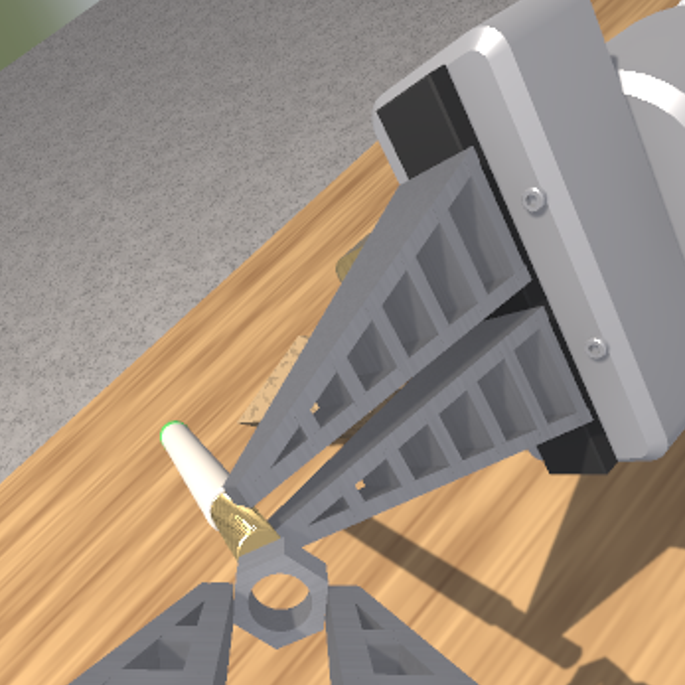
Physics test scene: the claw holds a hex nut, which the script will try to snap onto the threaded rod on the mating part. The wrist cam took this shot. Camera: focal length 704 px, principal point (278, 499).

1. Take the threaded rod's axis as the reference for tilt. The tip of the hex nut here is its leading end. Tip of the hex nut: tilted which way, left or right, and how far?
15° to the right

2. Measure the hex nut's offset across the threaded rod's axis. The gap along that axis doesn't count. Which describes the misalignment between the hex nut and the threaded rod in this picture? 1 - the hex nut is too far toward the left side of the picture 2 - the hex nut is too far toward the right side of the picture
2

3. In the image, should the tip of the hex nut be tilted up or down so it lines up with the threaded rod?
down

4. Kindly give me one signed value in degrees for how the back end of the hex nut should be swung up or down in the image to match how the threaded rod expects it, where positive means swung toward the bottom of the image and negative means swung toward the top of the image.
-5°

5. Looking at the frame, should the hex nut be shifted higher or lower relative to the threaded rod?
Higher
